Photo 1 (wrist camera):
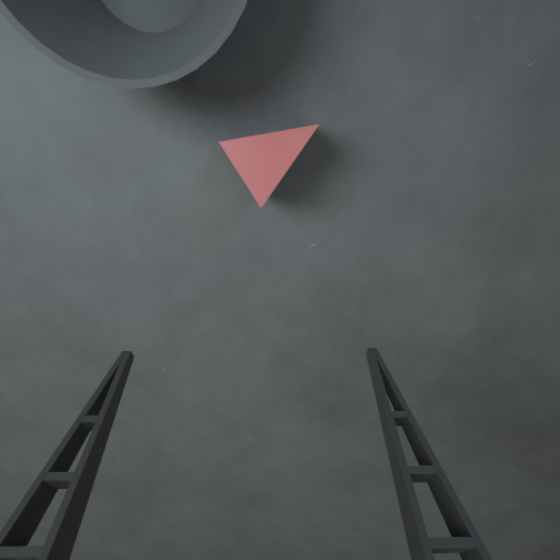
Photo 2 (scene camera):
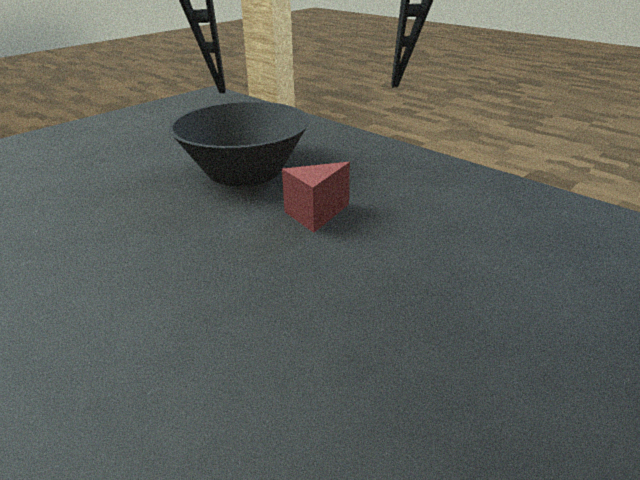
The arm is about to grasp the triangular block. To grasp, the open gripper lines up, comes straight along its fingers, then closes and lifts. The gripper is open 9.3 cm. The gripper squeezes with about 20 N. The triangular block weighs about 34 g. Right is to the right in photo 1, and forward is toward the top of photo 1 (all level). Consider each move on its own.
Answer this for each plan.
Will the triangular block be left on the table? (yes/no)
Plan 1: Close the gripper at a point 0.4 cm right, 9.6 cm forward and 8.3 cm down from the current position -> yes
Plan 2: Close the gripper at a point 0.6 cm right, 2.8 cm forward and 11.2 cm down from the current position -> yes
